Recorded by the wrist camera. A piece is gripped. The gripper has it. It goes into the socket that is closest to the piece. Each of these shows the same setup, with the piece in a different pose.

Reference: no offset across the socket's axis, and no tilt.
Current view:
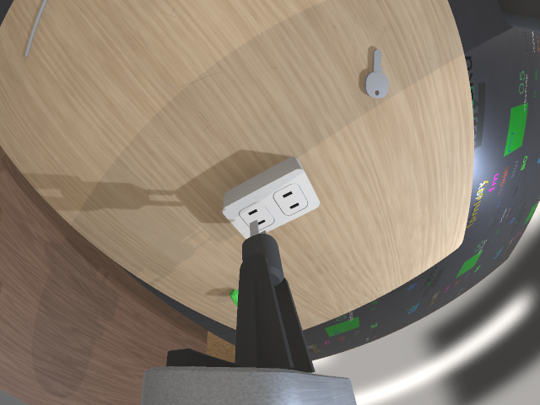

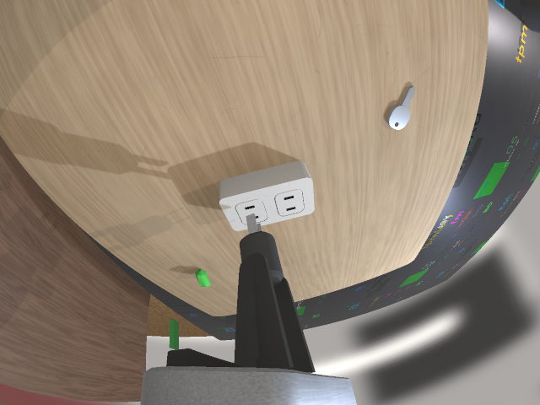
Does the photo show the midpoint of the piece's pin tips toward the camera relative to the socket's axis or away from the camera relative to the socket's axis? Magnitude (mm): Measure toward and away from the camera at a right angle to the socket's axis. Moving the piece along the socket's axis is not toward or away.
4.8 mm toward
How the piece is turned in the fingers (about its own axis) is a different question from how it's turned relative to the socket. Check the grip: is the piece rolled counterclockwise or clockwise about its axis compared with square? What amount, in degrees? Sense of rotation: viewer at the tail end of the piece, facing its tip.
10° clockwise
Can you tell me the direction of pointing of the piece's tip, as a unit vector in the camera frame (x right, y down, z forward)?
[-0.18, -0.73, 0.66]

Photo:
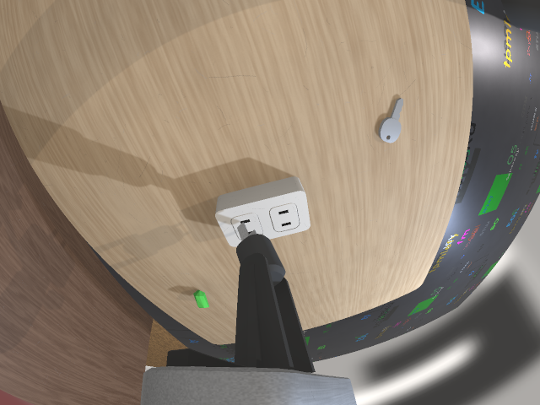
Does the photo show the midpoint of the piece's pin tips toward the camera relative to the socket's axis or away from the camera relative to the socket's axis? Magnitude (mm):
5.3 mm toward
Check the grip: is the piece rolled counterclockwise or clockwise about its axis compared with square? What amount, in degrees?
11° counterclockwise
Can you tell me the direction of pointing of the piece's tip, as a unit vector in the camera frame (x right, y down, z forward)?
[-0.33, -0.55, 0.77]

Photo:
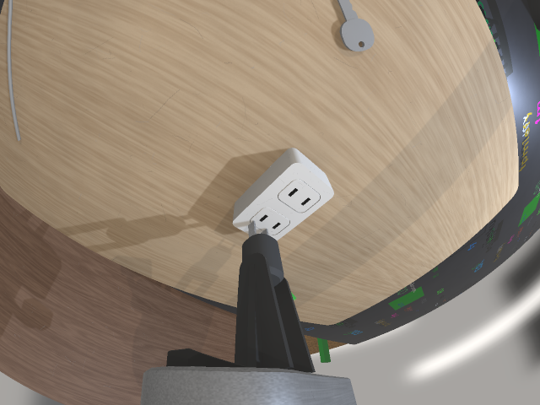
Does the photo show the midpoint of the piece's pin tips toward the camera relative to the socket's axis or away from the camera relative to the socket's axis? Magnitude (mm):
4.2 mm away
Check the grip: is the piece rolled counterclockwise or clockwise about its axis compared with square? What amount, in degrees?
18° counterclockwise
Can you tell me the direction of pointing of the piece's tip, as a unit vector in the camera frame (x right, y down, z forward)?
[-0.10, -0.58, 0.80]

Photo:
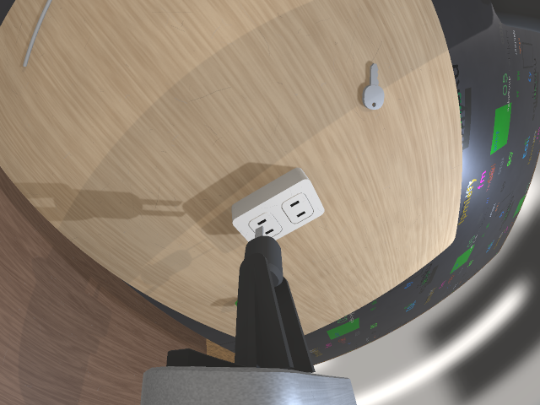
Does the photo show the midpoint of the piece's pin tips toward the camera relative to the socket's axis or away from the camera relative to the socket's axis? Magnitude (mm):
3.8 mm toward
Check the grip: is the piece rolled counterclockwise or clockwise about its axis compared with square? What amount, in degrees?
1° counterclockwise
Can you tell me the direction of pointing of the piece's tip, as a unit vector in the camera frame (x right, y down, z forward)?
[0.00, -0.45, 0.89]

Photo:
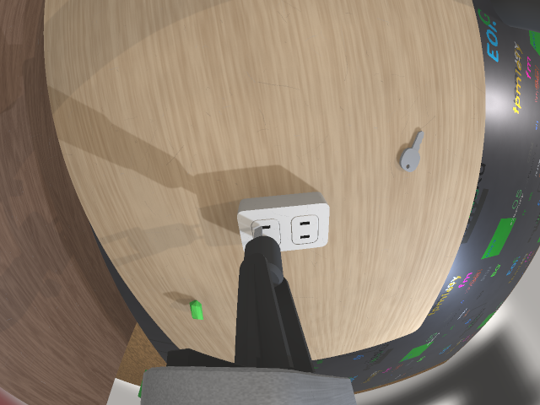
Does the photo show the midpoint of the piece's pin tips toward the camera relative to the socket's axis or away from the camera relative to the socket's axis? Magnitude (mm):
0.8 mm toward
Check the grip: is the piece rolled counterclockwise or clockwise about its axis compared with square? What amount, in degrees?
0°
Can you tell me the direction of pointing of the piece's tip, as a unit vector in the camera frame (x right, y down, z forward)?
[-0.02, -0.44, 0.90]

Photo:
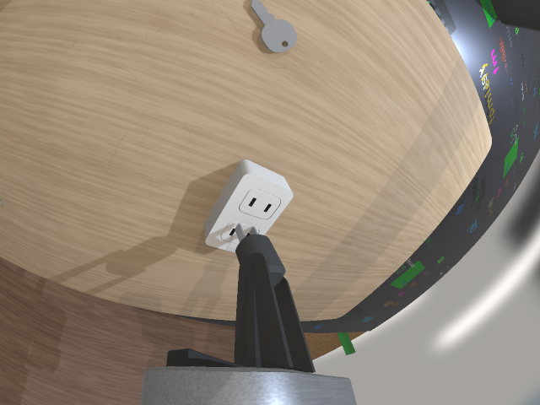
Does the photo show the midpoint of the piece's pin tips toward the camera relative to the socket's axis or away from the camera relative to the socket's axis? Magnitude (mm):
7.0 mm toward
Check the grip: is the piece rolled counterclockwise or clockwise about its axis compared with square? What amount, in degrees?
29° counterclockwise
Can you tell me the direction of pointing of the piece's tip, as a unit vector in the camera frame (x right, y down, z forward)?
[-0.35, -0.57, 0.74]

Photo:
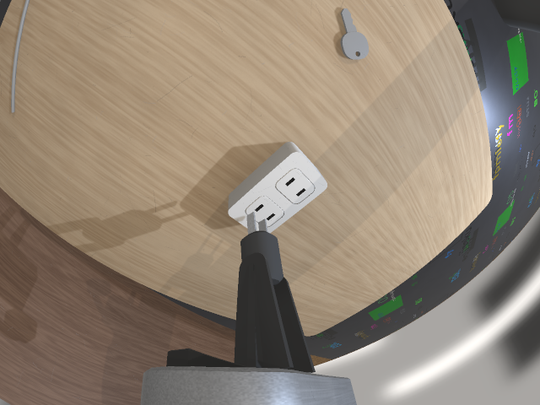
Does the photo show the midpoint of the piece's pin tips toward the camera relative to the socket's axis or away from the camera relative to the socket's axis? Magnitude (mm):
3.2 mm toward
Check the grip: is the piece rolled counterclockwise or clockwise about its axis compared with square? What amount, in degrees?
10° counterclockwise
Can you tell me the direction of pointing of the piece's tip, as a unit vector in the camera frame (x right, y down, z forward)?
[-0.12, -0.78, 0.62]
